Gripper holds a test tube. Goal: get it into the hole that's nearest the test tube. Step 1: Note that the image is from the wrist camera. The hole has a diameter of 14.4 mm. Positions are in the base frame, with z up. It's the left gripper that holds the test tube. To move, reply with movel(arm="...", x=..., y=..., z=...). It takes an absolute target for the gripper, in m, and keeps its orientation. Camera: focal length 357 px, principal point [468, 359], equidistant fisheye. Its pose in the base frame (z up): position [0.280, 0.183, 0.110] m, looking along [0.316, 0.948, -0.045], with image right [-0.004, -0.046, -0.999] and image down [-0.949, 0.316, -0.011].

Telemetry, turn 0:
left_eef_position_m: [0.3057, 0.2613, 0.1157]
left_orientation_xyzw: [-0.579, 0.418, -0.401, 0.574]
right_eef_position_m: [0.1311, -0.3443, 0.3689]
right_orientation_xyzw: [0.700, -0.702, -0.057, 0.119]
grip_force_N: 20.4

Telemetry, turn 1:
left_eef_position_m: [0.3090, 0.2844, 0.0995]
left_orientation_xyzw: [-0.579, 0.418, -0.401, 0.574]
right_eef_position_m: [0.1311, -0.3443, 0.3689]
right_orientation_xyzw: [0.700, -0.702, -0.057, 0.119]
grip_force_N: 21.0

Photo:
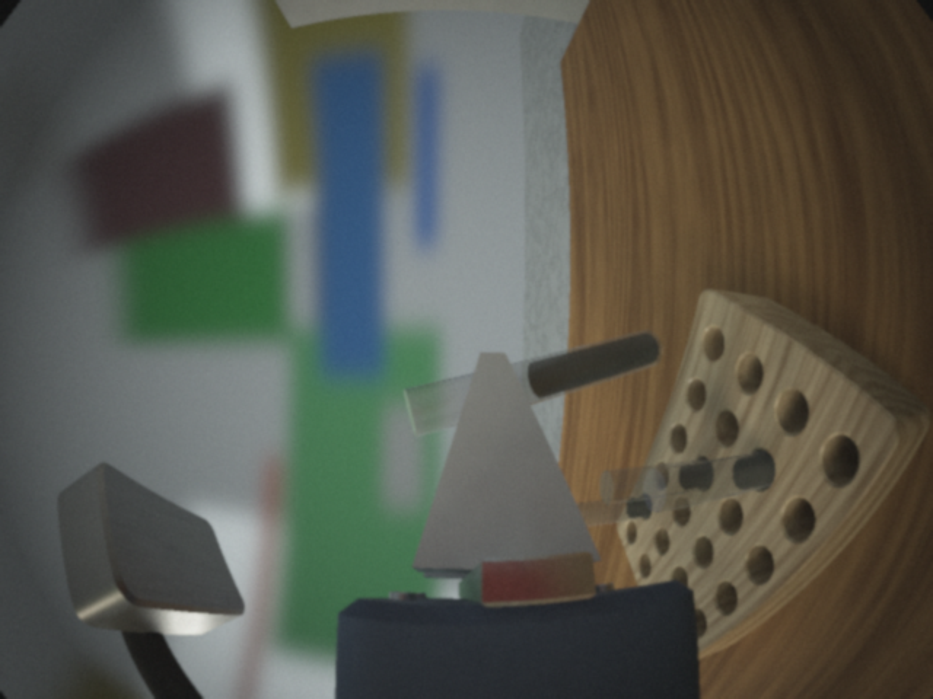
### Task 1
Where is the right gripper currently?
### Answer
[0.1311, -0.3443, 0.3689]

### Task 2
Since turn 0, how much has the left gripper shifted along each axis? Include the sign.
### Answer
[0.0033, 0.0231, -0.0162]

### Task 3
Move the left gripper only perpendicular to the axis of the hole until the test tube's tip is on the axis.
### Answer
movel(arm="left", x=0.3126, y=0.2878, z=0.0995)

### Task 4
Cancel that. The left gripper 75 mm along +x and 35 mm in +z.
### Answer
movel(arm="left", x=0.3840, y=0.2844, z=0.1345)
